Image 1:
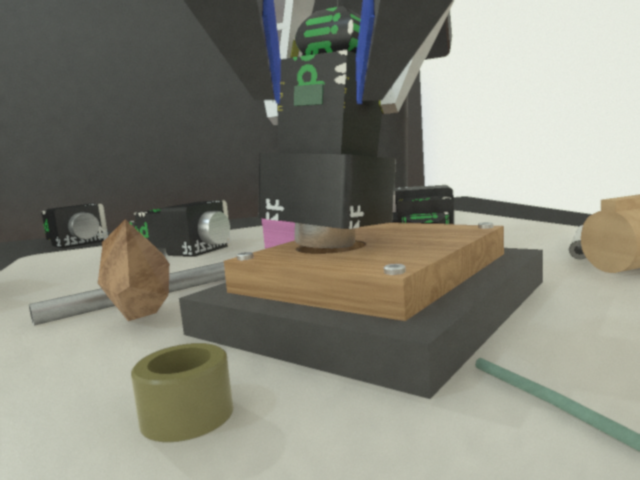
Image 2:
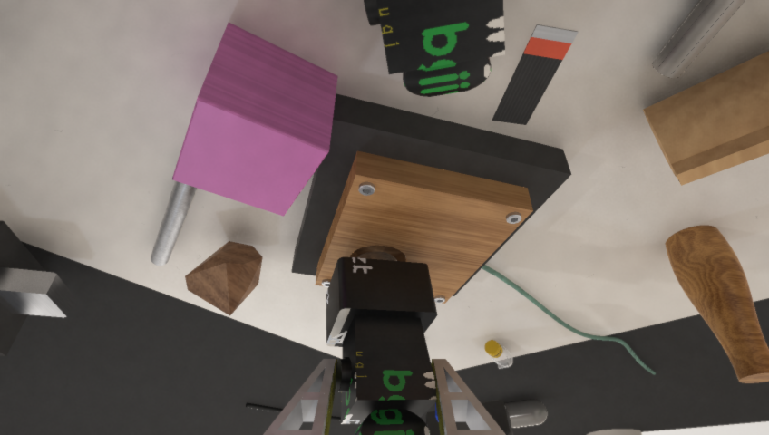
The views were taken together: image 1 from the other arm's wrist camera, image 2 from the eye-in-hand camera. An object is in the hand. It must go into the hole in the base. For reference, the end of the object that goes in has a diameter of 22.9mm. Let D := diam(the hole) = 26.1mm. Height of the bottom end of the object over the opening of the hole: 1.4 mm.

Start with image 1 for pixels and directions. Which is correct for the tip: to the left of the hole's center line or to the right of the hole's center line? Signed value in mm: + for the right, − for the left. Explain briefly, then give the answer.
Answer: Tip at [324, 243], hole at [330, 246]
Gap along the axis ≈ 1.4 mm
Pushed straight in, it lands at [324, 247]
Its miss has a component of 6.1 px to the left
Scale that way ≈ 2.64 px/mm
Offset = 6.1 / 2.64 = 2.3 mm
So: -2.3
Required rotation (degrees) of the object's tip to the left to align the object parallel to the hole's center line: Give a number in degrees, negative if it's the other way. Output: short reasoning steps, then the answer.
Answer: Tip at [324, 243]
50 mm back along its center line: [330, 107]
If it were straight, that would be at [313, 107]
The difference has a component of 16.7 px to the right
At about 2.77 px/mm, that's 16.7 / 2.77 = 6.0 mm
Its rear end leans asin(6.0 / 50) = 7° that way, so its tip points to the left
So: -7
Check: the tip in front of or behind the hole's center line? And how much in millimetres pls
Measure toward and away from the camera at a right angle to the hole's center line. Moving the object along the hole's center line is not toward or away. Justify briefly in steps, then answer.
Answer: Image 1: tip at [324, 243], hole at [330, 246]
Image 2: tip at [373, 265], hole at [378, 261]
Let g be the gap along the axis, d the offset away from image 1's camera, and s the offset to the right in image 1
s ≈ -2.3 mm
In image 1 it looks 1.3 mm out along the axis: 0.98 g + 0.19 d = 1.3
In image 2 it looks 1.9 mm out along the axis: 0.86 g - 0.48 d - 0.19 s = 1.9
Solving: g = 1.4 mm, d = -0.5 mm
So: In front, 0.5 mm
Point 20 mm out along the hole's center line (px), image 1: [326, 193]
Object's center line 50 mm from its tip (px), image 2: [384, 371]
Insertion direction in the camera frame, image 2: [0.01, -0.80, 0.59]
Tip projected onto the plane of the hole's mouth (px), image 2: [373, 262]
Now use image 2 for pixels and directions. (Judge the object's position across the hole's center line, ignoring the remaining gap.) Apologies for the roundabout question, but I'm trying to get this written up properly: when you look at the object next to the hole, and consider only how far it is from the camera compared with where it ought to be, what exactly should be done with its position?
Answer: Move it closer to the camera
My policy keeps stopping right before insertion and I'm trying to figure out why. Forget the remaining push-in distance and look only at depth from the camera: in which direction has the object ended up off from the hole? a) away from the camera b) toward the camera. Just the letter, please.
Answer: a
